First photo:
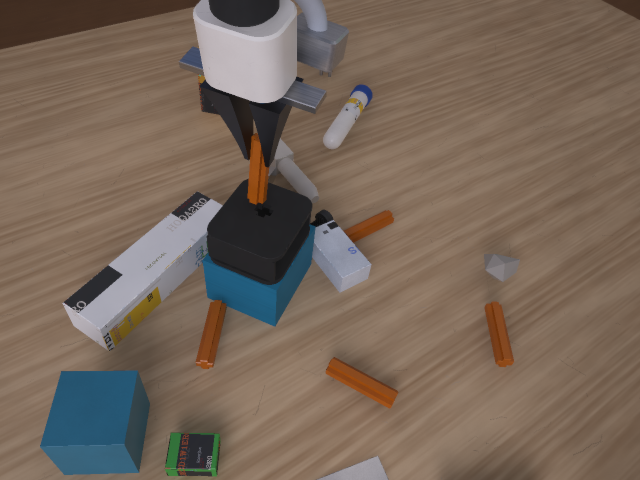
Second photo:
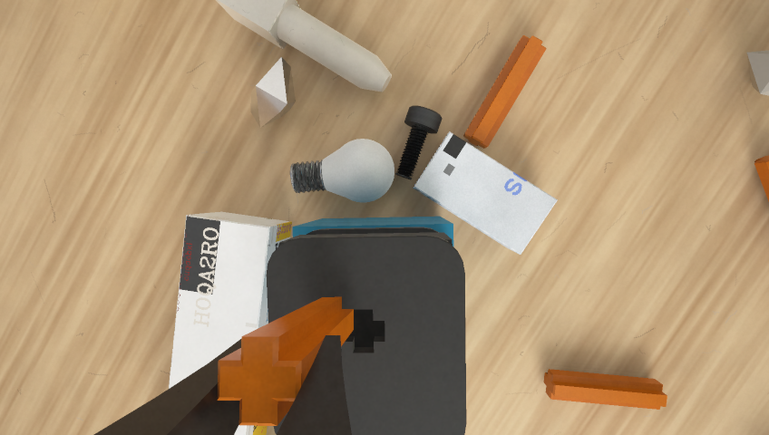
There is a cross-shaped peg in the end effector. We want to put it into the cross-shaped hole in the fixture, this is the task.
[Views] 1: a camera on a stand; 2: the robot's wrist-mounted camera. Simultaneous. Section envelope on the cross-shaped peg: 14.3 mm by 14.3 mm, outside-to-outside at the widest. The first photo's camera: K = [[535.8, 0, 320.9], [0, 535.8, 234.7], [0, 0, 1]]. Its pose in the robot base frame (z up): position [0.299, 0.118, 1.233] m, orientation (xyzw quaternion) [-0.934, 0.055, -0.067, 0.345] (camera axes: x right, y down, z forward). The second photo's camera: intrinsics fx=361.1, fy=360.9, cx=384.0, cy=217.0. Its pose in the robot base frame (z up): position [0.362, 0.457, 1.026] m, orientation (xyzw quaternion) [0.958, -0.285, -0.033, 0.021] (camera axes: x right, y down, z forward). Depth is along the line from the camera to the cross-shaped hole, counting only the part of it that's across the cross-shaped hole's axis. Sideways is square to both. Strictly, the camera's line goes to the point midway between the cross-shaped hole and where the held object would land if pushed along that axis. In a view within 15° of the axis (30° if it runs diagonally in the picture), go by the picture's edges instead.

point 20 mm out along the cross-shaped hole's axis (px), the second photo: (354,357)
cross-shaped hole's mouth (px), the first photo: (263,210)
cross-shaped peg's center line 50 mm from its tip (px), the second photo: (279,363)
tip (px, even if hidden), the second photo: (332,318)
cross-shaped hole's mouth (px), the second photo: (362,331)
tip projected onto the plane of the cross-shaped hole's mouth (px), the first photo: (256,202)

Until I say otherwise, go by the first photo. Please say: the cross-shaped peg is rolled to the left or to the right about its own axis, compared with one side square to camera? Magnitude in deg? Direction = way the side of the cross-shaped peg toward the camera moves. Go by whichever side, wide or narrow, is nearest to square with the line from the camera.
left, 25 deg

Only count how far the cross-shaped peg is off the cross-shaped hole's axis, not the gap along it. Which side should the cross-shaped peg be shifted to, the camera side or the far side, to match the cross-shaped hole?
The camera side, 9.2 mm.
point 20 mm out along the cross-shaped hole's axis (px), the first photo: (264,193)
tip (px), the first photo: (256,199)

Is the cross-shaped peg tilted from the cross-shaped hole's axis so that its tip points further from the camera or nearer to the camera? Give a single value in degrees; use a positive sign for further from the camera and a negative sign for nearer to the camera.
-9
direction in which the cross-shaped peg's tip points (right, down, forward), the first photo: [-0.14, 0.76, 0.64]

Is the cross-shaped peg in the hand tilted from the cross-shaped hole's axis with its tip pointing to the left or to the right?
left
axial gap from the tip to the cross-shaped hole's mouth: 3.1 mm
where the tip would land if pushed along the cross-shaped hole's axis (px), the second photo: (334,315)
